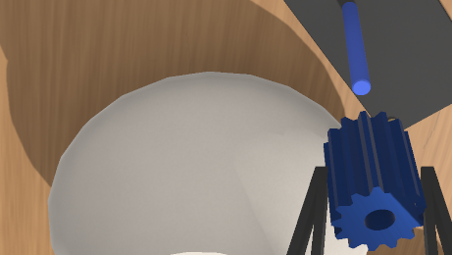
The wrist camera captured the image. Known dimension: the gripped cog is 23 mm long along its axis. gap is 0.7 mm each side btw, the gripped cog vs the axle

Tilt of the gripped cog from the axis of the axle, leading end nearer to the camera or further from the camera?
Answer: Nearer
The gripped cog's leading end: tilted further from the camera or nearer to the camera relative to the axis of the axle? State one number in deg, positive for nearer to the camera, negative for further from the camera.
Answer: 8
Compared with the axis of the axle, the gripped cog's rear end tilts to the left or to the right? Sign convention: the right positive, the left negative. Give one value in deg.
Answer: 1
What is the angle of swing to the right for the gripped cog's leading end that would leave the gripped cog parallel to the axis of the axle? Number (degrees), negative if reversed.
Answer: 1
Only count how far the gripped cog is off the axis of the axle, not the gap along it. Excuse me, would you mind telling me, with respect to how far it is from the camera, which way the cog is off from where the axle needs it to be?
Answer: Too near the camera
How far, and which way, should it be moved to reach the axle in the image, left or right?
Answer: 0.8 mm right
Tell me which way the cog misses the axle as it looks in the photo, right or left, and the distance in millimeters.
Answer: Left, 0.8 millimeters
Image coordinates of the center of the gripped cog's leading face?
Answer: (366, 142)
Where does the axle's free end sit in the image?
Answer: (361, 87)
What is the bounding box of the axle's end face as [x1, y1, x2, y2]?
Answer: [352, 79, 370, 96]
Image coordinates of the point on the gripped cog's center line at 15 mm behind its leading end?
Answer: (374, 189)
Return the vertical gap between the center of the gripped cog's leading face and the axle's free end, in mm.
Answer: 30.1
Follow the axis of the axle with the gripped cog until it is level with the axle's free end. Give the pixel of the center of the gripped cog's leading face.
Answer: (357, 78)
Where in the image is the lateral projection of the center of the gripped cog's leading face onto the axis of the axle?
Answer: (371, 153)
